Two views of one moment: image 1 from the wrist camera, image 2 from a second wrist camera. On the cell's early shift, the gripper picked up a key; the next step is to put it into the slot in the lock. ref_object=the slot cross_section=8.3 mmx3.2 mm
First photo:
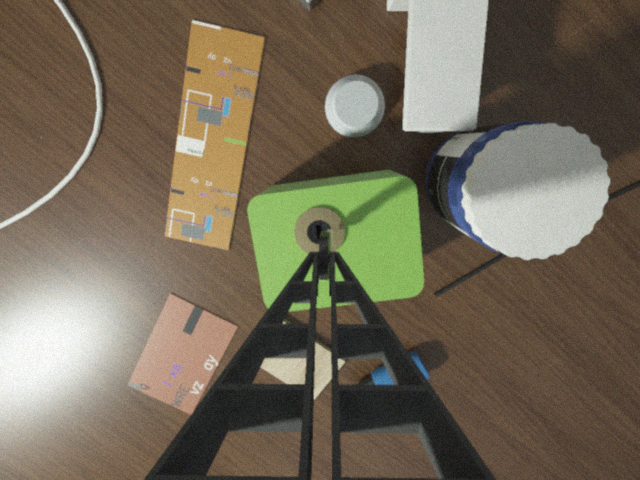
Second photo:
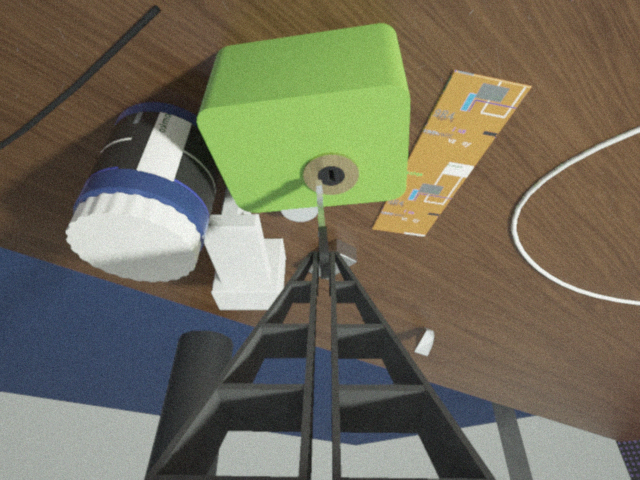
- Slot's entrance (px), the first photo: (319, 232)
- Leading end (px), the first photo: (330, 235)
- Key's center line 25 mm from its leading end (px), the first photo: (327, 246)
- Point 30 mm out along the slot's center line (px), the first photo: (317, 246)
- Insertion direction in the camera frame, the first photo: [0.03, -0.24, 0.97]
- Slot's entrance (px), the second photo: (331, 176)
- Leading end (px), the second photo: (318, 181)
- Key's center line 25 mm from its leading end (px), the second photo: (321, 222)
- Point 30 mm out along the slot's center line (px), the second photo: (331, 223)
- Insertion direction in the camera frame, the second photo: [0.01, -0.81, 0.59]
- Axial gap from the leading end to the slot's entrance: 4.4 mm
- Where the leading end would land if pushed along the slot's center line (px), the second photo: (318, 175)
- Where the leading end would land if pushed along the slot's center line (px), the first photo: (330, 233)
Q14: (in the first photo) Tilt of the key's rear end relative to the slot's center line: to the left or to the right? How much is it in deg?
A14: Left, 3°
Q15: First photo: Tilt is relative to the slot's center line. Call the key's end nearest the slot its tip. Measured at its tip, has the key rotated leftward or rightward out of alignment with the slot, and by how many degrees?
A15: Rightward, 3°
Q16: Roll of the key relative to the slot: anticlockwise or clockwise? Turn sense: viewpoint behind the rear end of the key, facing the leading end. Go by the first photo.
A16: Clockwise
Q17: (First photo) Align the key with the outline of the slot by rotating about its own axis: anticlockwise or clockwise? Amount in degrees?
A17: Anticlockwise, 7°
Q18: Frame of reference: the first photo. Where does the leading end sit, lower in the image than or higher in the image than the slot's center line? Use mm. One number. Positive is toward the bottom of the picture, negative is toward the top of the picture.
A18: +0.7
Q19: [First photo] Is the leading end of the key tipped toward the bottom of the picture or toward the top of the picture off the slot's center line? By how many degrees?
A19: Down, 1°
